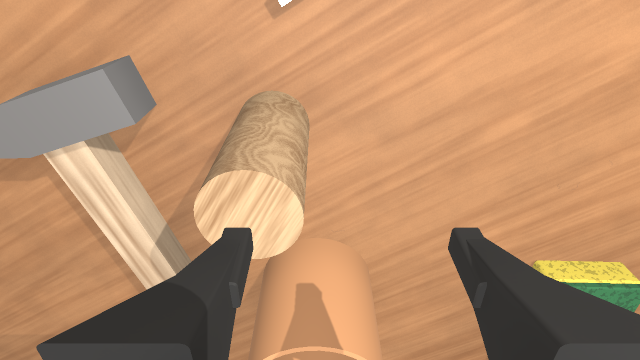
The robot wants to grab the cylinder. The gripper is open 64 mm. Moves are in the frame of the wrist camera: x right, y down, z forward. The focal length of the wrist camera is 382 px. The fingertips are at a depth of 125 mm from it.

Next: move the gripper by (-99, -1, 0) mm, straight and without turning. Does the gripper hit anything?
No.

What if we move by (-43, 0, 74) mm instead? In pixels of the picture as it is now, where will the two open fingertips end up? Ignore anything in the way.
(194, 216) and (317, 216)

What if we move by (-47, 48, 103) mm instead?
(204, 292) and (312, 292)
